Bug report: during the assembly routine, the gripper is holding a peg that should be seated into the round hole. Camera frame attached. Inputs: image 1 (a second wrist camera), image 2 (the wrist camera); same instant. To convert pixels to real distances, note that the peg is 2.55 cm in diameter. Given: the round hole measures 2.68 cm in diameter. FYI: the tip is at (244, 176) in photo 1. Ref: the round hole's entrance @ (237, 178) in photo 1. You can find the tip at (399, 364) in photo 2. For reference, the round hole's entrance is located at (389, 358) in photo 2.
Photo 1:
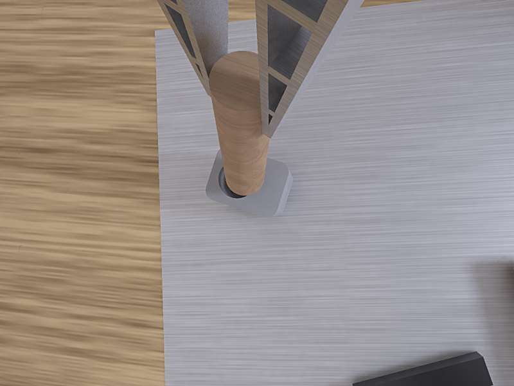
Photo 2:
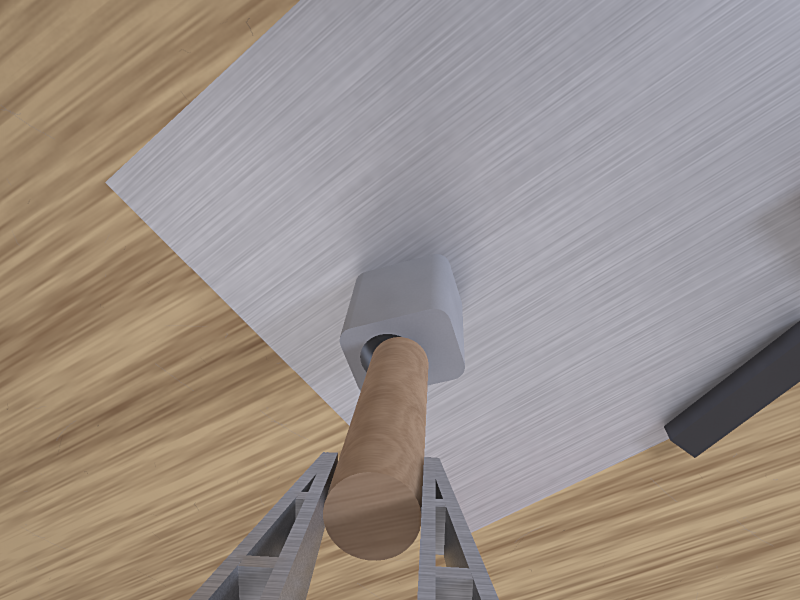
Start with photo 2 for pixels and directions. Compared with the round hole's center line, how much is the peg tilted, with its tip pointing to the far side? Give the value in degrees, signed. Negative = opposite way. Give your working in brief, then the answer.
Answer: If it were straight, the peg would be seen about 35° from end-on
It's seen about 19° from end-on
Its tail end leans 35 - 19 = 16° to the near side, so its tip points to the far side
Answer: 16

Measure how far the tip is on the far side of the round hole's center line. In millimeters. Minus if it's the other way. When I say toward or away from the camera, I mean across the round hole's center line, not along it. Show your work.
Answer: Tip at (399, 364), round hole at (389, 358)
Gap along the axis ≈ 11.1 mm
Pushed straight in, it lands at (401, 350)
Its miss has a component of 9.2 px to the near side
Scale that way ≈ 1.82 px/mm
Offset = 9.2 / 1.82 = 5.1 mm
Answer: -5.1

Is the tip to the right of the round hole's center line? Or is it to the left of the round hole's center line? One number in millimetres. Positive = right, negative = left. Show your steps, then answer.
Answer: Tip at (399, 364), round hole at (389, 358)
Gap along the axis ≈ 11.1 mm
Pushed straight in, it lands at (401, 350)
Its miss has a component of 11.1 px right
Scale that way ≈ 2.18 px/mm
Offset = 11.1 / 2.18 = 5.1 mm
Answer: 5.1
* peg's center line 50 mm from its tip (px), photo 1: (244, 148)
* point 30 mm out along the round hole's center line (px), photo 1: (228, 174)
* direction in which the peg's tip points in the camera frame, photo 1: [-0.02, 0.26, 0.96]
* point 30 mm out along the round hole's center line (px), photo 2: (383, 398)
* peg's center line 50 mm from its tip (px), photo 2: (391, 410)
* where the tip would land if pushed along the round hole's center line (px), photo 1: (247, 178)
